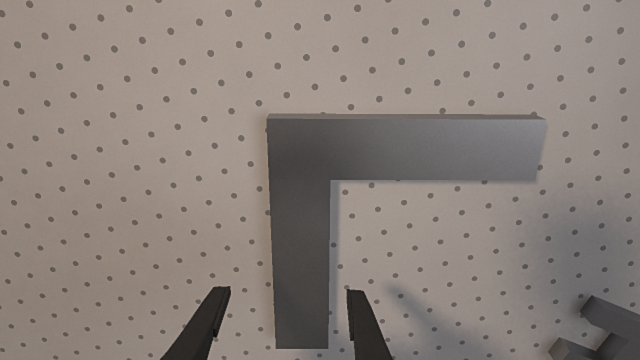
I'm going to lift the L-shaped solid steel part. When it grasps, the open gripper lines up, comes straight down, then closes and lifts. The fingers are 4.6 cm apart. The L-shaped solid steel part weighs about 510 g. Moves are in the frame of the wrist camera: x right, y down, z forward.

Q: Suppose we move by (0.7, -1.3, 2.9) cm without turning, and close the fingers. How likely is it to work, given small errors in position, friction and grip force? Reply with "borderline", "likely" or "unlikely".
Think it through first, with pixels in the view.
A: Open fingertips: (258, 247) and (356, 249)
Their height above the table: 1.7 cm
Way in: clear.
Between the pads: nothing. They close 0.6 cm short of it.
Answer: unlikely

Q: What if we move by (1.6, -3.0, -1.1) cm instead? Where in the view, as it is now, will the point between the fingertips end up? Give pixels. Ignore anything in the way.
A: (329, 219)

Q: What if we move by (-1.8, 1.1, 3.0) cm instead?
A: (255, 298)

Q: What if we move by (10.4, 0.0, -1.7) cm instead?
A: (576, 304)

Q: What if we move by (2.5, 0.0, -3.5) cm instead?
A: (358, 320)

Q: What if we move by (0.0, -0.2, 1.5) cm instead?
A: (290, 278)

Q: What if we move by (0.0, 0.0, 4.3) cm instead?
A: (295, 269)
